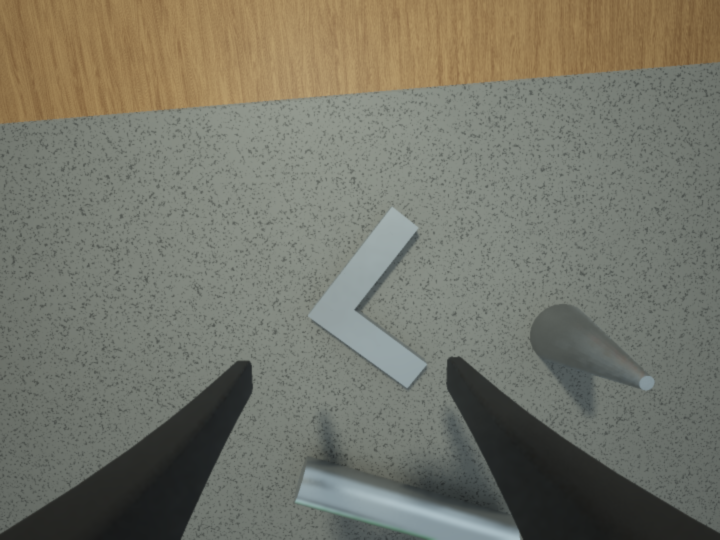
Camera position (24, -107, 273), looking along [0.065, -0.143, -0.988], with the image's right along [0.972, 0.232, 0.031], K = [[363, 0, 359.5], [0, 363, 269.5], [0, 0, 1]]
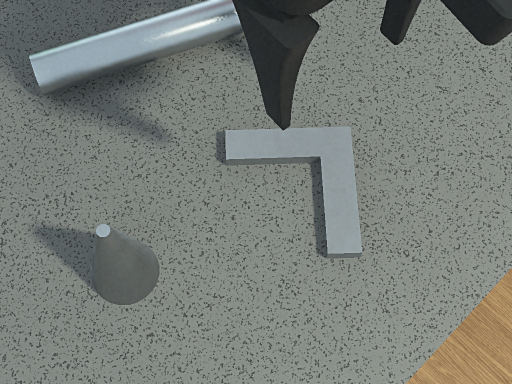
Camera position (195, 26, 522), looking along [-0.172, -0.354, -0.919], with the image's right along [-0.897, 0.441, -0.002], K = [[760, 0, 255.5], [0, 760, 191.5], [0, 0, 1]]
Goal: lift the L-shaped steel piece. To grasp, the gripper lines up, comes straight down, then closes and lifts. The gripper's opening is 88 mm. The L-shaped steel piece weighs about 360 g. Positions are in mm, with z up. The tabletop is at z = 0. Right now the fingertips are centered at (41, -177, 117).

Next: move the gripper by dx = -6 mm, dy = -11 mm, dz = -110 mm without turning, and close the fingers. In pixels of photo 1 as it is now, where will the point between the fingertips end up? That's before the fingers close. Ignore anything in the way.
(338, 321)

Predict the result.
It's held firmly, and lifts cleanly.
